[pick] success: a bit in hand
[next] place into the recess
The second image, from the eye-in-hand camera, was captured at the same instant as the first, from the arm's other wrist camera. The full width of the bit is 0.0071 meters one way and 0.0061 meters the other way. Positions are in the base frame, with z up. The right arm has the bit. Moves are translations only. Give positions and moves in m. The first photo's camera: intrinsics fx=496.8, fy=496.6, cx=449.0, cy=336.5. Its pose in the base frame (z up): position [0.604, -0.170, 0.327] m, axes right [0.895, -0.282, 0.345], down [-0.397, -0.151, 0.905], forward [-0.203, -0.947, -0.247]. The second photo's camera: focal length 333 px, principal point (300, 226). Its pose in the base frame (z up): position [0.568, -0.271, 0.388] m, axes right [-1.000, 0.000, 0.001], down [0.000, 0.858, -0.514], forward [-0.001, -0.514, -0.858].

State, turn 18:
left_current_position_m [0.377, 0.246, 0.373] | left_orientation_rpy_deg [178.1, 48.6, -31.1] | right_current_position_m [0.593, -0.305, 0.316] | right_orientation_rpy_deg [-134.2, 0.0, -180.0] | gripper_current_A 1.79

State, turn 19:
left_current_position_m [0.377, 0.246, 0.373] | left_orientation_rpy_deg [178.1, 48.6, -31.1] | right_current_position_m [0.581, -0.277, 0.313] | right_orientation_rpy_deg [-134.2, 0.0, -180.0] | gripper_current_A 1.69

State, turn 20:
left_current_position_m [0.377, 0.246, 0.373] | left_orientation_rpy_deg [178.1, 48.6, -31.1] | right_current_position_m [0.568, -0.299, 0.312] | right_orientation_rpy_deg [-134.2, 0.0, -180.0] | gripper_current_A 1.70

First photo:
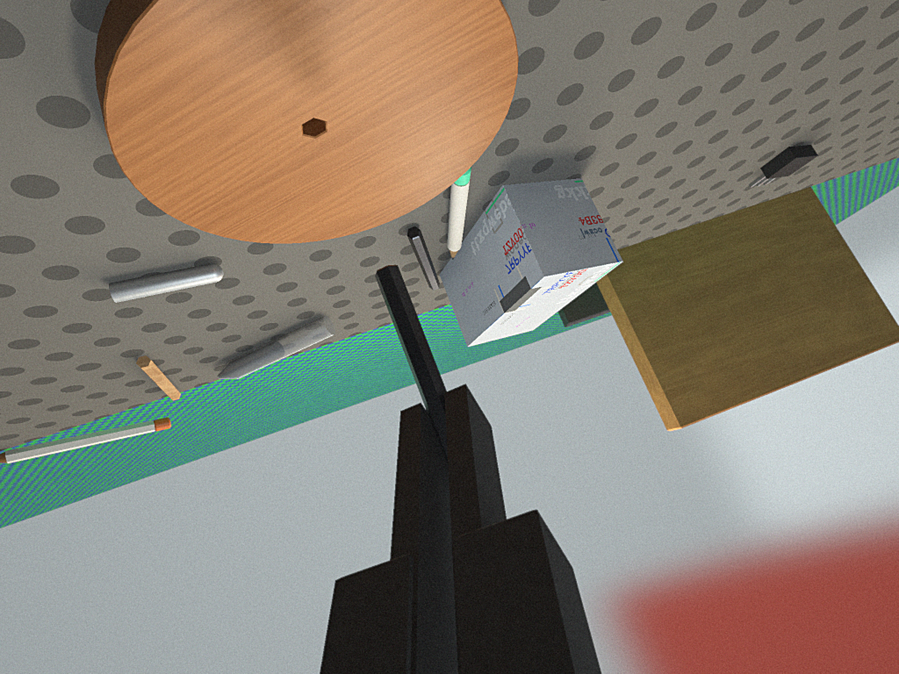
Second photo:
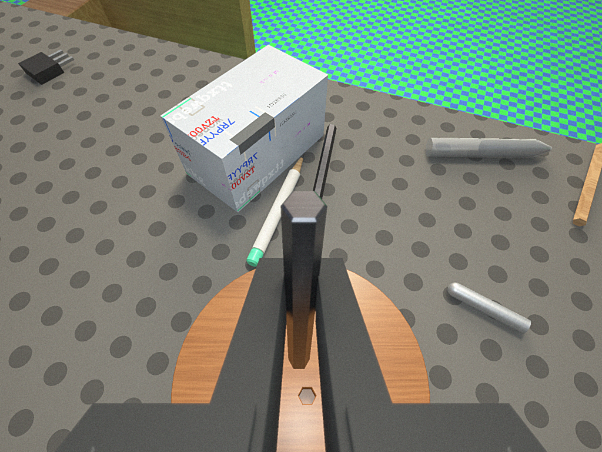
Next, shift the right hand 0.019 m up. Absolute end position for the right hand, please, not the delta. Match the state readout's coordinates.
[0.568, -0.299, 0.331]
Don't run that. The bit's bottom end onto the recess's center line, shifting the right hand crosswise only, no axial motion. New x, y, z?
[0.565, -0.291, 0.312]
